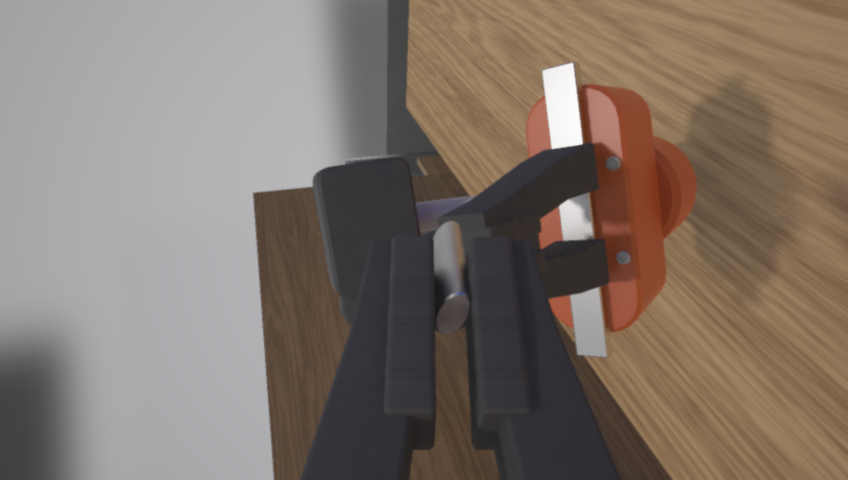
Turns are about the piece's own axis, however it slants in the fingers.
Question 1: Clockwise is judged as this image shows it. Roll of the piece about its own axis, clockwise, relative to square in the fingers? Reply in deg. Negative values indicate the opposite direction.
24
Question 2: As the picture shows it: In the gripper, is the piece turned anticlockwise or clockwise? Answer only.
Clockwise
